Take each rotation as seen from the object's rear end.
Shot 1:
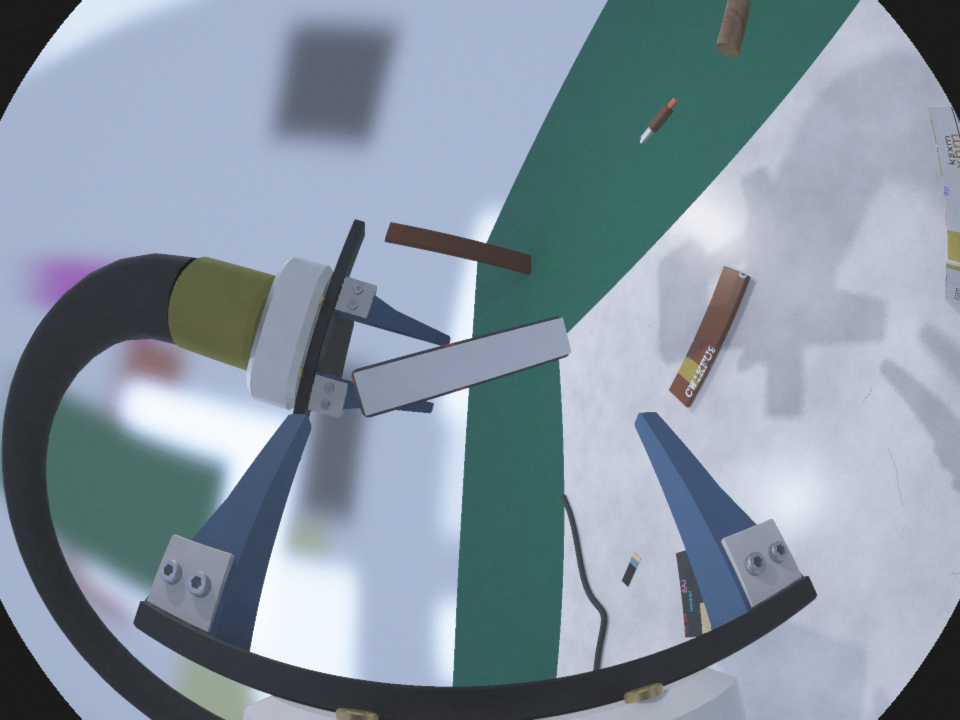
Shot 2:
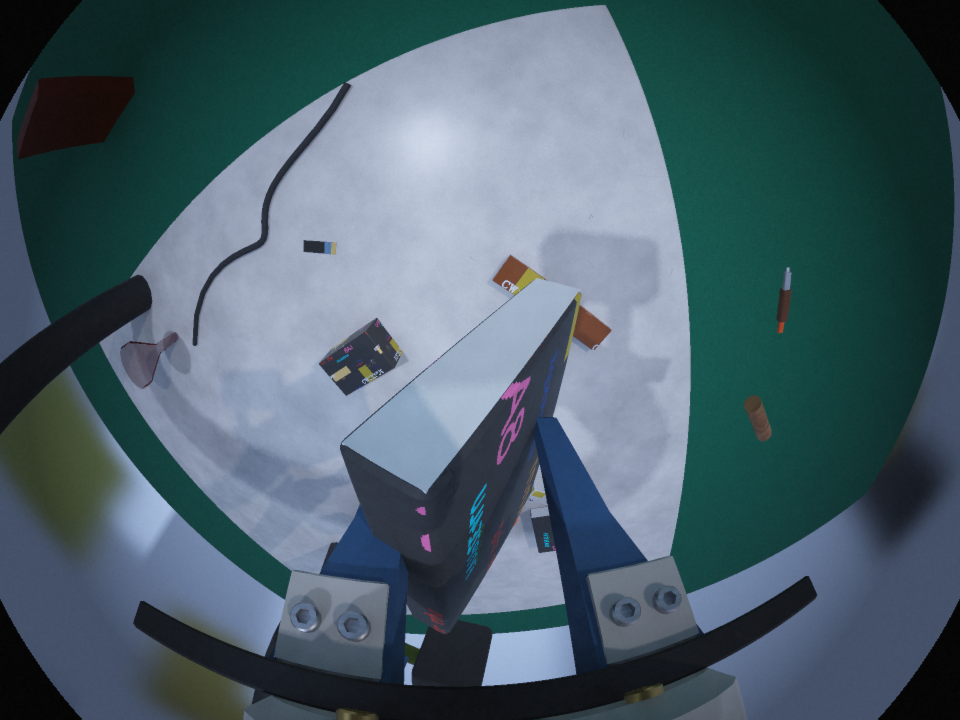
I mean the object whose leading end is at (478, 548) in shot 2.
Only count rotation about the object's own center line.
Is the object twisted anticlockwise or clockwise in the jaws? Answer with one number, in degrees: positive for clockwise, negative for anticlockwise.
31

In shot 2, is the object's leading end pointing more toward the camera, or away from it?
Away

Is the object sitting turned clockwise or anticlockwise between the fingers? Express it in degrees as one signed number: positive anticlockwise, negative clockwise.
-31

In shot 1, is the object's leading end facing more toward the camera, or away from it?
Toward
